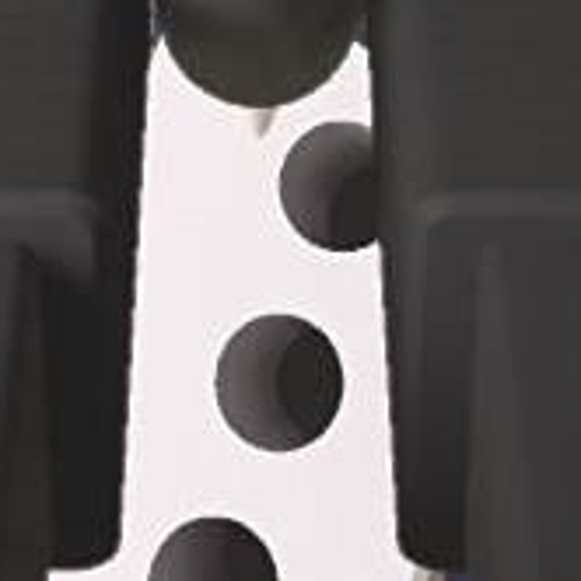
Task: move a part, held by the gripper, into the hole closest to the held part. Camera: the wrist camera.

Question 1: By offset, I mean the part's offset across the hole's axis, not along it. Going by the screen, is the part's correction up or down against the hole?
The correction is up on the screen.
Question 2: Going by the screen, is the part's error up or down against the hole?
The error is down on the screen.
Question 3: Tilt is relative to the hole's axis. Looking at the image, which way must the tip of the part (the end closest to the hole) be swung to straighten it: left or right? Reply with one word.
right
